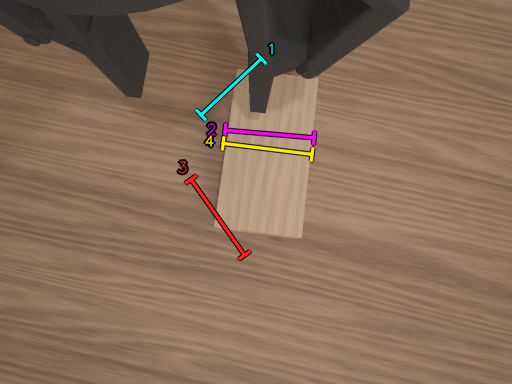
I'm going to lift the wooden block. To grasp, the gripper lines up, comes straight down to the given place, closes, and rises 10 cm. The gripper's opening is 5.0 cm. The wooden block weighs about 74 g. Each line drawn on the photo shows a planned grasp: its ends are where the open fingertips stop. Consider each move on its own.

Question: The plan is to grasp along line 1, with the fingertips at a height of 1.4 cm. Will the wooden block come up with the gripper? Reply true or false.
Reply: false

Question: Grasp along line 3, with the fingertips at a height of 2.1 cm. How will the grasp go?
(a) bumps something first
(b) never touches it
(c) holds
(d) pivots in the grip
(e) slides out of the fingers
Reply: e
